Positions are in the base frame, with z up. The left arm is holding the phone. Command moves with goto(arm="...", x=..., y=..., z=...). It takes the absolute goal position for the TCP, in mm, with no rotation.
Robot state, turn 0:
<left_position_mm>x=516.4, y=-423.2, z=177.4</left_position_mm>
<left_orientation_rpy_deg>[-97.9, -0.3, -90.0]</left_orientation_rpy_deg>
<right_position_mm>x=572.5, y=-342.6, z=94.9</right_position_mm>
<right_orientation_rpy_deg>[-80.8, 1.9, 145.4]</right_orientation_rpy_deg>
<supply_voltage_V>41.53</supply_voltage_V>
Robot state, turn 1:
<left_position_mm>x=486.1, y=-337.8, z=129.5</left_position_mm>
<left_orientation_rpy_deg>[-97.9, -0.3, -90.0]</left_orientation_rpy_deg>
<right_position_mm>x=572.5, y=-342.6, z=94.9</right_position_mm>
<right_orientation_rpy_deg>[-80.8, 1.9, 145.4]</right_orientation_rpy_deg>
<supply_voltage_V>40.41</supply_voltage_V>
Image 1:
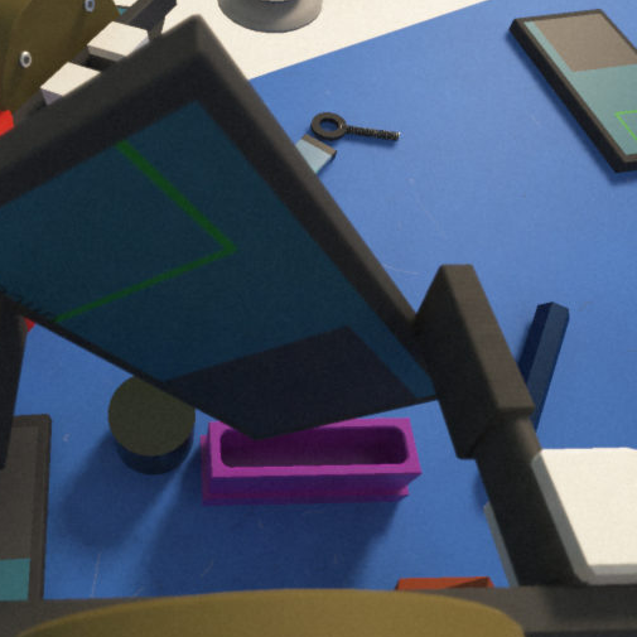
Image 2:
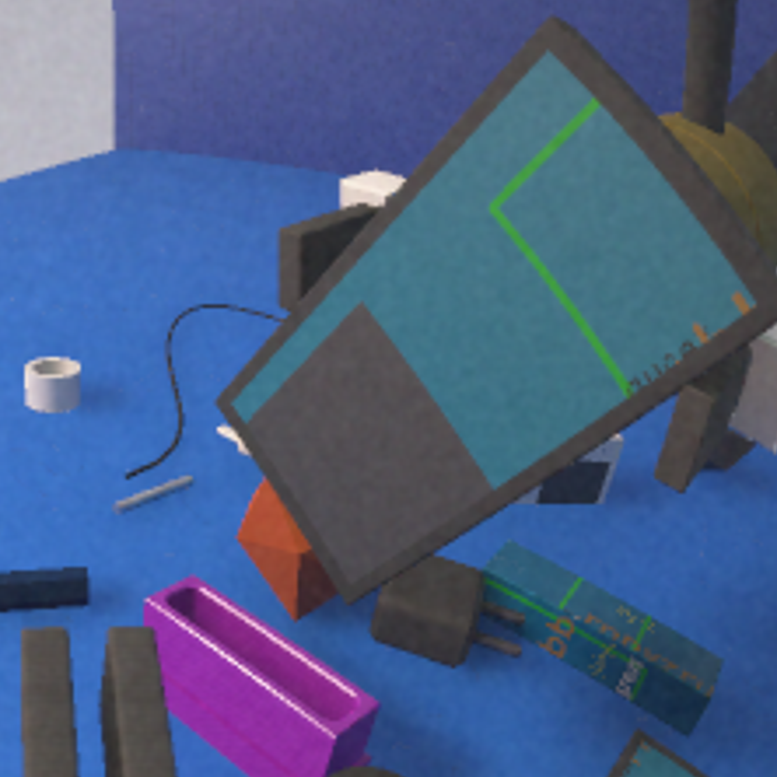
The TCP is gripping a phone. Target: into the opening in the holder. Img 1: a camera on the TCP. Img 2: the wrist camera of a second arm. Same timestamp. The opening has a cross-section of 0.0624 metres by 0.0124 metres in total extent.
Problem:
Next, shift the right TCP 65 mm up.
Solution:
goto(arm="right", x=572.5, y=-342.6, z=159.9)
